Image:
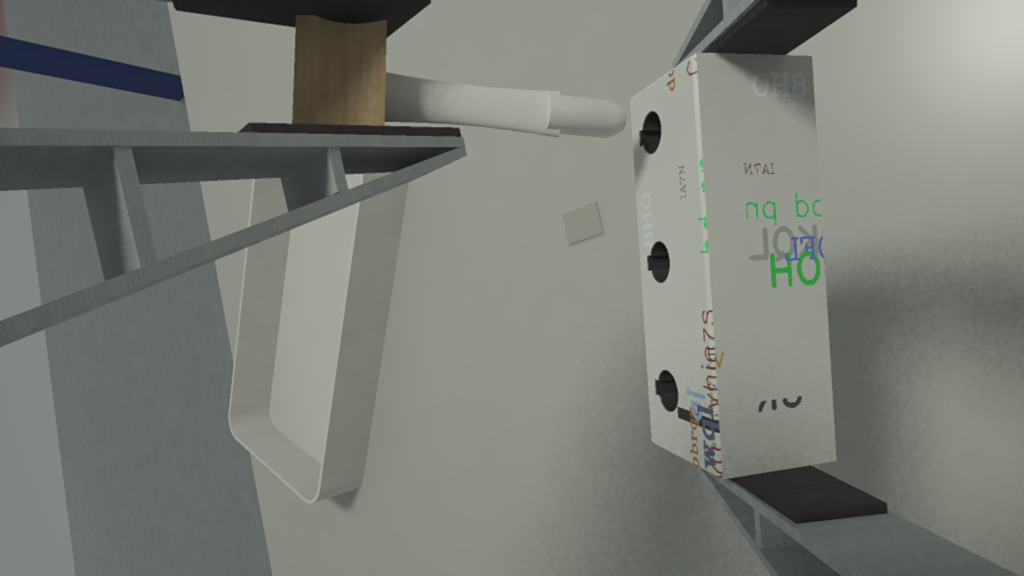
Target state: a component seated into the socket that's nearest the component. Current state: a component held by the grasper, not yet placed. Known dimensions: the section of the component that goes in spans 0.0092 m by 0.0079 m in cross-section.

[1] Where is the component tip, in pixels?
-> (622, 120)

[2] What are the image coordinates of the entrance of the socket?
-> (651, 132)

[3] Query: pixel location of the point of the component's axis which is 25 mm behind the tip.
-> (510, 109)

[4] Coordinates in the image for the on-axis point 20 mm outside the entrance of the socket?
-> (567, 133)

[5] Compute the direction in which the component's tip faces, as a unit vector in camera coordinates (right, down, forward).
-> [0.97, 0.03, 0.24]

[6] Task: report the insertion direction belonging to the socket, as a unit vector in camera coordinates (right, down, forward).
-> [0.97, -0.07, 0.24]

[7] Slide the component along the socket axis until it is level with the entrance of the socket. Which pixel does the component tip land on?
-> (656, 120)

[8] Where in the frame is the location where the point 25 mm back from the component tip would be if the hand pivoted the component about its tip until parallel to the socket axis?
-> (510, 121)

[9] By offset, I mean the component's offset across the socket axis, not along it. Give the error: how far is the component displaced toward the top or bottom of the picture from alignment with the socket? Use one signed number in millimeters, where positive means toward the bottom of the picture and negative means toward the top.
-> -3 mm

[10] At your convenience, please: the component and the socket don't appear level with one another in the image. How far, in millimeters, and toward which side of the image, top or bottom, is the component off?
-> Toward the top, 3 mm

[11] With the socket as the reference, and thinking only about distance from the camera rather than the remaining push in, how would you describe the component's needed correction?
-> Further from the camera

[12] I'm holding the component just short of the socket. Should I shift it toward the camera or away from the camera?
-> I should shift it away from the camera.
